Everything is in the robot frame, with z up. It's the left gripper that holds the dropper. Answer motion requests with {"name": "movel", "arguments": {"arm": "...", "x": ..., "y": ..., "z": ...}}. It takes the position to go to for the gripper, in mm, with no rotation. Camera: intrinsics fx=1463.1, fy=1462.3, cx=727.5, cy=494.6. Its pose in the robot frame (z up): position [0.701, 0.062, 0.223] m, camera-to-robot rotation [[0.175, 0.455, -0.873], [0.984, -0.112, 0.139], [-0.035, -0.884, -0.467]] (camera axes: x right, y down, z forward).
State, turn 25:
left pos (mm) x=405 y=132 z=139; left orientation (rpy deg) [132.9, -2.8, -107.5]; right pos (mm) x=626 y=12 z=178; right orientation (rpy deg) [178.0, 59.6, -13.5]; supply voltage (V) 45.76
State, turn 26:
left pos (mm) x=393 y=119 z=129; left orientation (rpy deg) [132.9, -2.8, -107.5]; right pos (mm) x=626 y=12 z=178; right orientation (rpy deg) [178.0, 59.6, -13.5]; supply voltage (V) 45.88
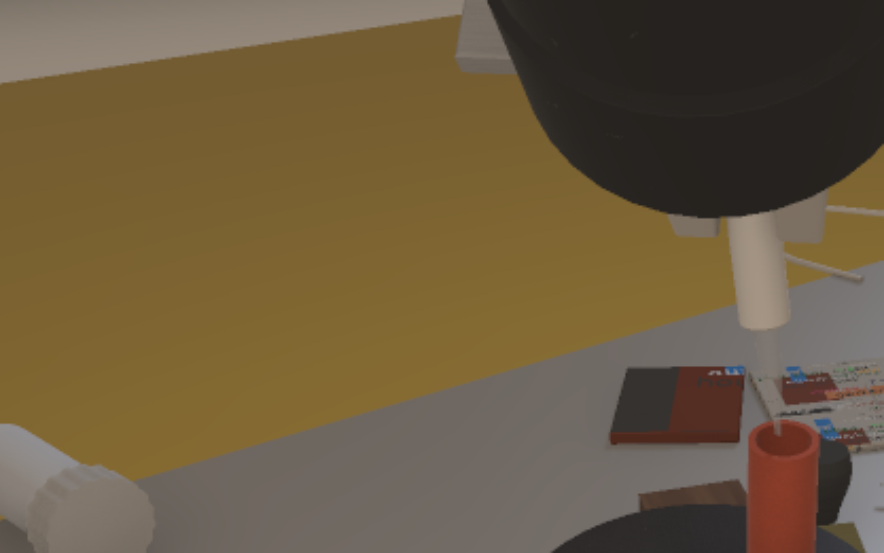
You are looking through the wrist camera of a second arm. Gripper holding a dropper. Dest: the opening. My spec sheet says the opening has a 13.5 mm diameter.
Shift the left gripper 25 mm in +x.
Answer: {"name": "movel", "arguments": {"arm": "left", "x": 418, "y": 119, "z": 129}}
